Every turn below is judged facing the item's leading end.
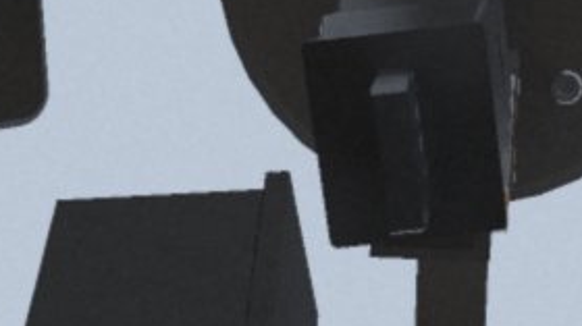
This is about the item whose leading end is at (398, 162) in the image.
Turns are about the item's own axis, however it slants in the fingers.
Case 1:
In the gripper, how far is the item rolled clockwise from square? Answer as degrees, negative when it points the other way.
-9
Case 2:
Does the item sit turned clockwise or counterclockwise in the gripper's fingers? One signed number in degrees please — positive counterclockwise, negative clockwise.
+9
